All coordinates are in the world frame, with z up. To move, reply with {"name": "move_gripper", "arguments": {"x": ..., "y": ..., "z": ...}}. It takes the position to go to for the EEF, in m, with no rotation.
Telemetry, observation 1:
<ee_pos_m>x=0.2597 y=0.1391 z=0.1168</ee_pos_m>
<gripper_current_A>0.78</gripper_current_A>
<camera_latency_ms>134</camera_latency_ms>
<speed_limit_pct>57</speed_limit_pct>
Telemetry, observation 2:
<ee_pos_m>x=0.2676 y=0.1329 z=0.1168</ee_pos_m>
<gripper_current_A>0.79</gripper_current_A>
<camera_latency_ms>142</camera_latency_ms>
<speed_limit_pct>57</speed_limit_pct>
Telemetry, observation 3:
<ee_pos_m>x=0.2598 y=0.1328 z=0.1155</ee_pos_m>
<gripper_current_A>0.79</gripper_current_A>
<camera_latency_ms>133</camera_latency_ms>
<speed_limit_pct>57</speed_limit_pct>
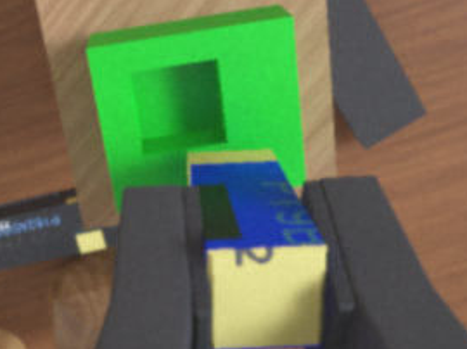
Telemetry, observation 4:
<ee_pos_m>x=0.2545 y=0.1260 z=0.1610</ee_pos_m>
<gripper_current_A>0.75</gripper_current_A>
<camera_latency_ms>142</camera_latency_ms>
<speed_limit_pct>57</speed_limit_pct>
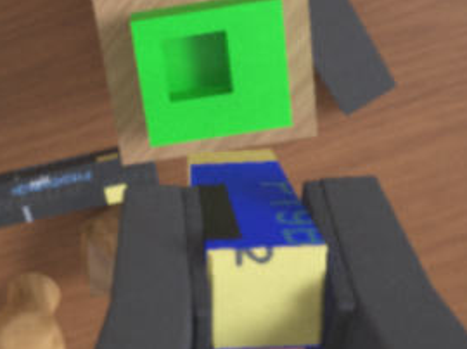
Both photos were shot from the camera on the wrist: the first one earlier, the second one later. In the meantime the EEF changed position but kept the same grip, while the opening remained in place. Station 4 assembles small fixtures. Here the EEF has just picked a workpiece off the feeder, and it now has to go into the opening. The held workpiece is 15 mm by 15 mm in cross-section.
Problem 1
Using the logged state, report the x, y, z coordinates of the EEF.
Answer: x=0.2545 y=0.1260 z=0.1610
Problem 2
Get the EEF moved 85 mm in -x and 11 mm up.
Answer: {"name": "move_gripper", "arguments": {"x": 0.1695, "y": 0.1260, "z": 0.1720}}
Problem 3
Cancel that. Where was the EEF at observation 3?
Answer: x=0.2598 y=0.1328 z=0.1155
